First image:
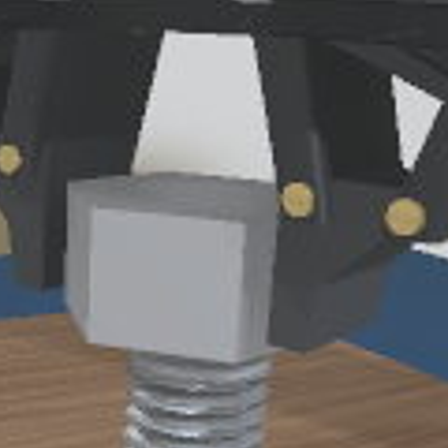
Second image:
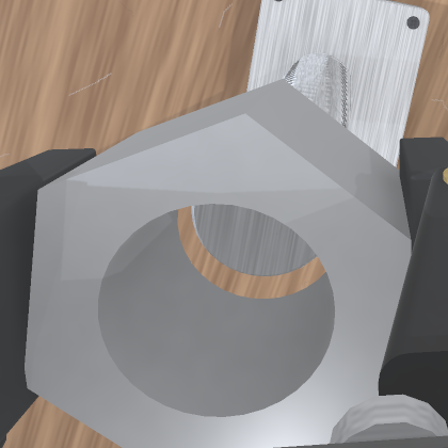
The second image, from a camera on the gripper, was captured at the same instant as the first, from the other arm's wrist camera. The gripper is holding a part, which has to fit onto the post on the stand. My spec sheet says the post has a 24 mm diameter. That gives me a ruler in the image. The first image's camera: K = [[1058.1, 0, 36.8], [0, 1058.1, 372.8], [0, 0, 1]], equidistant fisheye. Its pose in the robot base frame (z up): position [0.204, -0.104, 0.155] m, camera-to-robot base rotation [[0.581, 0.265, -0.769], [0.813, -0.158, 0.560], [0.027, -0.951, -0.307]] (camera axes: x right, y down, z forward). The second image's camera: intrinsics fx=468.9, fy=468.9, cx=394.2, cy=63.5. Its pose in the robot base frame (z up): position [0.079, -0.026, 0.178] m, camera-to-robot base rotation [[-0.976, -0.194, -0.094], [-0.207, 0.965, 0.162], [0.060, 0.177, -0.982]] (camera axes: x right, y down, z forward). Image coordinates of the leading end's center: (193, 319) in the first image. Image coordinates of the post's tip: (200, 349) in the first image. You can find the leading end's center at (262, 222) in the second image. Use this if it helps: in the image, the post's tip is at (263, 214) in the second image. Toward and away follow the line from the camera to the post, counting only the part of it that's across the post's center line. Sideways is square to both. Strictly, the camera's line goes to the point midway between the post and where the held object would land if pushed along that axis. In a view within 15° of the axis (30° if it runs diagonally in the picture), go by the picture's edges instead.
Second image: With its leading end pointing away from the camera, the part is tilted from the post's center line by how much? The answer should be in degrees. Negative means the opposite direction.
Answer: 2
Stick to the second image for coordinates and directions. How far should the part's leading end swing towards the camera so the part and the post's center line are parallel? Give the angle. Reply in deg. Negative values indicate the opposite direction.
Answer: 2
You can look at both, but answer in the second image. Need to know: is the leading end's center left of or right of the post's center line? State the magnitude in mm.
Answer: 0.4 mm right
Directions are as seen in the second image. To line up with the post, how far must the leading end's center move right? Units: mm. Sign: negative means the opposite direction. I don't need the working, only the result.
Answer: -0.4
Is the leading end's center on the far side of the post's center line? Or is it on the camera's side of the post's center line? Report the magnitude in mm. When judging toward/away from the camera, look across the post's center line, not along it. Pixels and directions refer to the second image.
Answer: 1.6 mm to the camera's side
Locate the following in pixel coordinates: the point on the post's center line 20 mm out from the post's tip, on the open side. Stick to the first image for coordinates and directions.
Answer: (209, 227)
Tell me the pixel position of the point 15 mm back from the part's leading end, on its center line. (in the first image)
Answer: (198, 227)
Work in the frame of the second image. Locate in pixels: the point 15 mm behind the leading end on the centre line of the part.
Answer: (232, 283)
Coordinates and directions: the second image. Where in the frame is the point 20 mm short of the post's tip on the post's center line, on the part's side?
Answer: (227, 296)
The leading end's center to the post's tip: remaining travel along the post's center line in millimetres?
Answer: 5.1 mm
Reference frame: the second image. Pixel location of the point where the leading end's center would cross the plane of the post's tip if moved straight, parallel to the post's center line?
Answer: (269, 206)
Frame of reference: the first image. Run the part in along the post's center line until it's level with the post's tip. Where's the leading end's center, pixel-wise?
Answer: (191, 349)
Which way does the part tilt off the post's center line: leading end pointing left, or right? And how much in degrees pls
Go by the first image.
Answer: 1° right
